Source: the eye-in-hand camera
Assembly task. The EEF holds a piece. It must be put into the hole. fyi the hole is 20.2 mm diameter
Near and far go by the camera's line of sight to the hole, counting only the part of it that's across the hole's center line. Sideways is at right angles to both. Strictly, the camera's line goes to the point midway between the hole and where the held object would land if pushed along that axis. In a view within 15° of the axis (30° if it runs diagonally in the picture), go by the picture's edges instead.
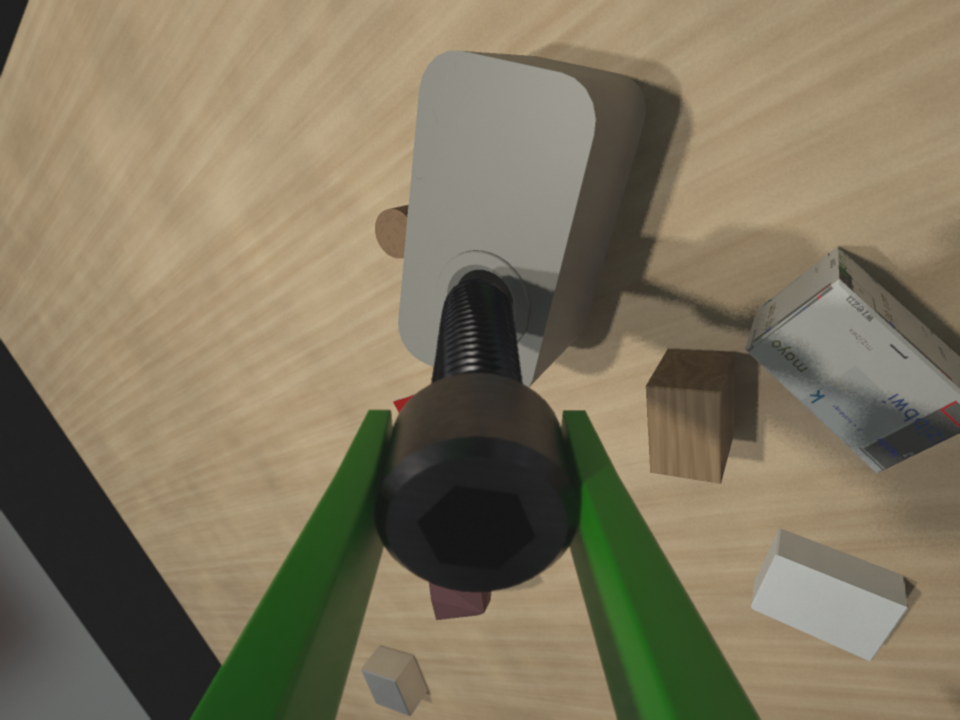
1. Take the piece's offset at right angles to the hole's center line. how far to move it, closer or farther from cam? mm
farther, 5.7 mm
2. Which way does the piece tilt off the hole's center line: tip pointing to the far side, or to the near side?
far side
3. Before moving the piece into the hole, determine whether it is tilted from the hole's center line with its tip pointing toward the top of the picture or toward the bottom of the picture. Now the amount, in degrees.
19° up
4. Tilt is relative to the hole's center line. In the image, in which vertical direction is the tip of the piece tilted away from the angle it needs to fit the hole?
Up
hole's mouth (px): [480, 303]
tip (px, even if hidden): [477, 310]
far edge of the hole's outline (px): [458, 318]
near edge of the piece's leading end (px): [501, 290]
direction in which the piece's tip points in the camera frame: [0.00, -0.47, 0.88]
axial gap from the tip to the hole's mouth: 11.3 mm
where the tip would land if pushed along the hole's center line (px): [495, 298]
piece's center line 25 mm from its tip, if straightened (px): [427, 344]
